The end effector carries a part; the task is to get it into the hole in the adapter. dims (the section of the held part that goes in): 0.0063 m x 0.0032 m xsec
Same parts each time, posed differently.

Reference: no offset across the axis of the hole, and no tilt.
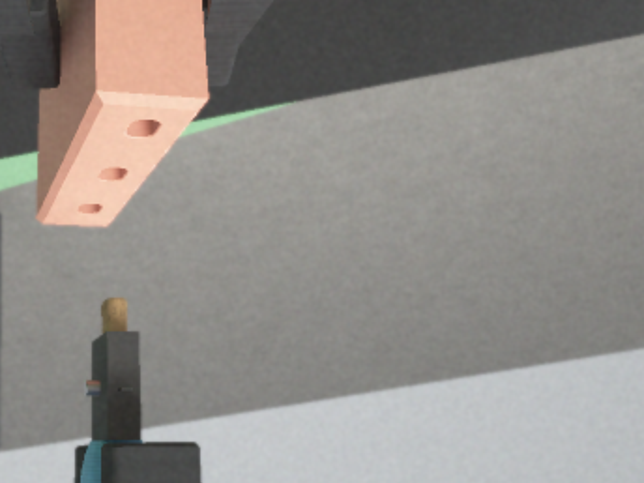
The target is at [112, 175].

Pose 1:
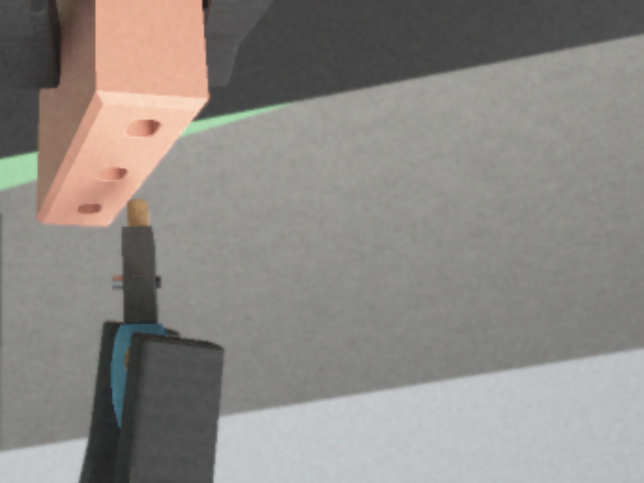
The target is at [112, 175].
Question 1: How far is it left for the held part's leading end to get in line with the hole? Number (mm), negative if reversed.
+4.0
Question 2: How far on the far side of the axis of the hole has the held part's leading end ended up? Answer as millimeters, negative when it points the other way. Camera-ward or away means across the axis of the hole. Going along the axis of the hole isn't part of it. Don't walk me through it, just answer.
+1.7
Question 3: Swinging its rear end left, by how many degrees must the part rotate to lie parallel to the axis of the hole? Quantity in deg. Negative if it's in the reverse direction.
+1
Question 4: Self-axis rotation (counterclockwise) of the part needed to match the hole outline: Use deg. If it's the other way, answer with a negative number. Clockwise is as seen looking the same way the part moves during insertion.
-17
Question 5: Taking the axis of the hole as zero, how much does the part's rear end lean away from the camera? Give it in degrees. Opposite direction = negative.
-1

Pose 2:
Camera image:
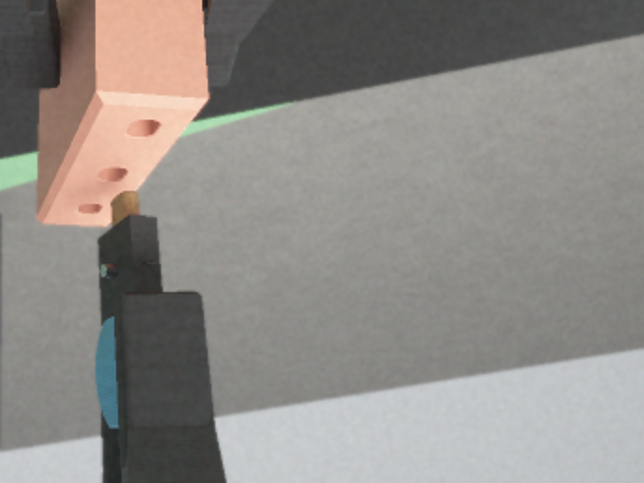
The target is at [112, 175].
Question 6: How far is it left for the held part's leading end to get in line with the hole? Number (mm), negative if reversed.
+1.9
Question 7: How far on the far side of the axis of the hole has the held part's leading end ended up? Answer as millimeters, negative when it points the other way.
+2.0
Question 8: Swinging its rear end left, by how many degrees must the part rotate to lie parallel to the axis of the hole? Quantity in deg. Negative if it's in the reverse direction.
+2
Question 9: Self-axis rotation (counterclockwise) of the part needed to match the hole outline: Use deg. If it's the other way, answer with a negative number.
+13
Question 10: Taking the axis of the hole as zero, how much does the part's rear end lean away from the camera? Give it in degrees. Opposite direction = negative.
-4

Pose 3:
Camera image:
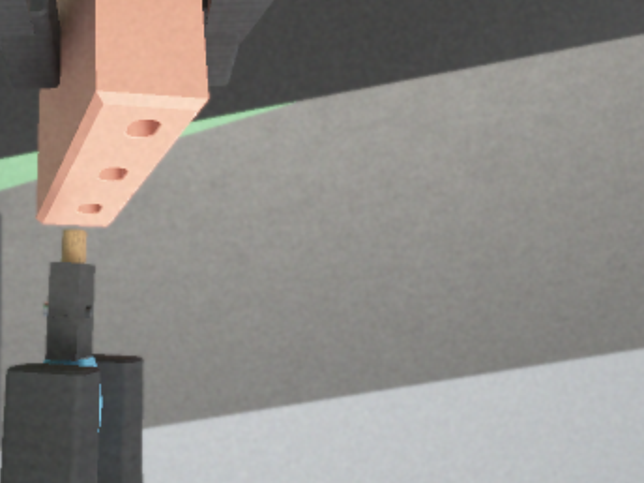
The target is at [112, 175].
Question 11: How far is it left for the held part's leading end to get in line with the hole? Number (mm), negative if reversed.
-6.0
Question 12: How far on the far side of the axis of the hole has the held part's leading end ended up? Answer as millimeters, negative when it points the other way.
+2.6
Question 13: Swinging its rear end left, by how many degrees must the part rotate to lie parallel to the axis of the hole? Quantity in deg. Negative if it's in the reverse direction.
-2
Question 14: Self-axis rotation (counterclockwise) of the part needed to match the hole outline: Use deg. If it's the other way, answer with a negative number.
-21
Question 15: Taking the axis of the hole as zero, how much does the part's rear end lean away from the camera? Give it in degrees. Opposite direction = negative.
+10

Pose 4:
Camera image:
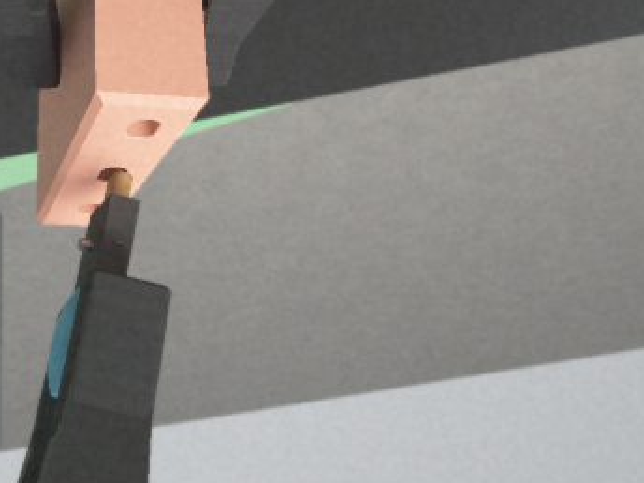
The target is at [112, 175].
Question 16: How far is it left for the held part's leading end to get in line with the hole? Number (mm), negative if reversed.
+1.3
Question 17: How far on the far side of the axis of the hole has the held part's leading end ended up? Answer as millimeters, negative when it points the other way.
+0.2
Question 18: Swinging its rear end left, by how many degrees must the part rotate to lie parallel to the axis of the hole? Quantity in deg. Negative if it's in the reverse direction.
-11
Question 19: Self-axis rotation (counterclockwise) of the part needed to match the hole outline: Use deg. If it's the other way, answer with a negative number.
+5
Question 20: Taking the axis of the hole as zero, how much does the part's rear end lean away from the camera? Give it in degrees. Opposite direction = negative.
-5

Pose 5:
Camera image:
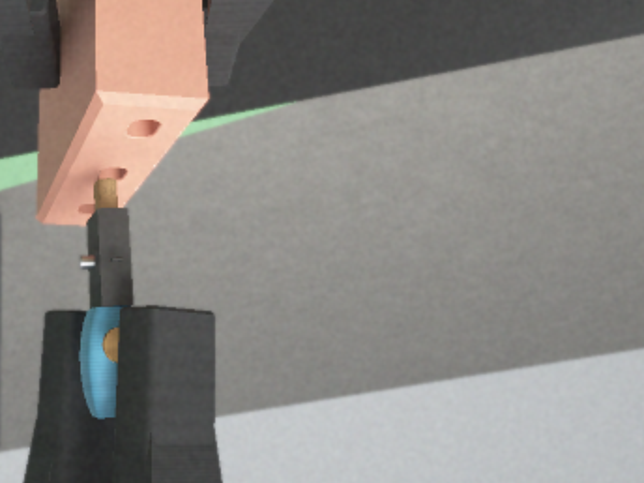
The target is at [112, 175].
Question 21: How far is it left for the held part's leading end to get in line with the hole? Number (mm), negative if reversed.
-1.2
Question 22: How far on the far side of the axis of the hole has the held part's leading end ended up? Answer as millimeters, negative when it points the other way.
-2.5
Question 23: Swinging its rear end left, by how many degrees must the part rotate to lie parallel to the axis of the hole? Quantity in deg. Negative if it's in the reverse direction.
+2
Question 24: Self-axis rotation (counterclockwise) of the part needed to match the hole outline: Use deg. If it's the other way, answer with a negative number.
-2
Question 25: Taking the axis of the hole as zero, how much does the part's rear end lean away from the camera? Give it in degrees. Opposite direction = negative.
+6

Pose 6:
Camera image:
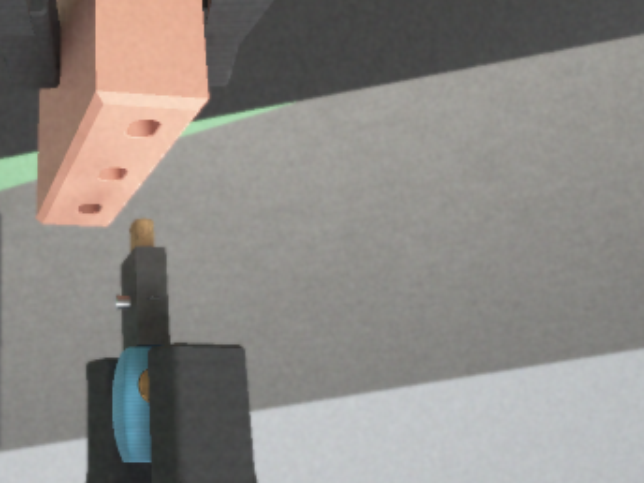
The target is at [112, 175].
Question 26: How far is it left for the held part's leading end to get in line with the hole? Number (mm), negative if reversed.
+4.5
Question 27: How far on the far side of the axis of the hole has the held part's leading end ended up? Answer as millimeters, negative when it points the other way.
+1.0
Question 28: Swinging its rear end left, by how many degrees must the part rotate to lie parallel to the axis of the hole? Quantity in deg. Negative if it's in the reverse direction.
0
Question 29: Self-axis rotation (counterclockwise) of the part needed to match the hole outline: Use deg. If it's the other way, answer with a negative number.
-2
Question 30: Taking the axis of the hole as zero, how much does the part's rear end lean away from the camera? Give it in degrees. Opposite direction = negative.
-1

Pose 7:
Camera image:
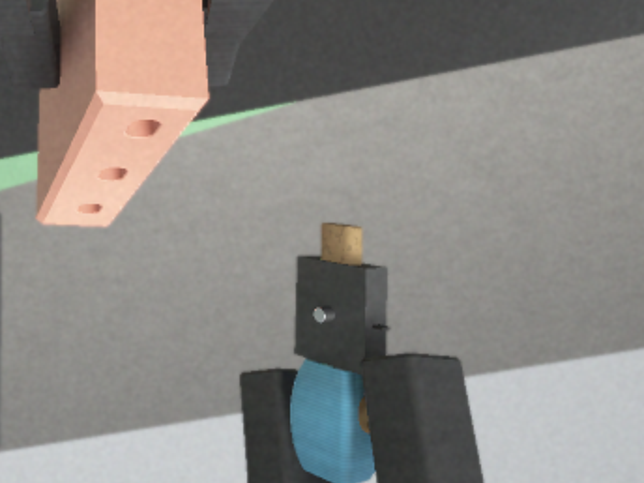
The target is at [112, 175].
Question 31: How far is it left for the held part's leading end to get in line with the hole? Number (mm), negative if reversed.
+33.8
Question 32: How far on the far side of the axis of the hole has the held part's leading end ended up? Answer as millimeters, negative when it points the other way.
-7.1
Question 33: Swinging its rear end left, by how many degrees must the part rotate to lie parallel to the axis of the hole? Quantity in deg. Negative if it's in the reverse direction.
-6
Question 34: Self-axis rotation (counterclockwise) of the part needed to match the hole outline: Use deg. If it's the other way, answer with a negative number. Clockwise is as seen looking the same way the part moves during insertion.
+25
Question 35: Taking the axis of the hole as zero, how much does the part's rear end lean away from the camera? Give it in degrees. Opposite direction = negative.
+19
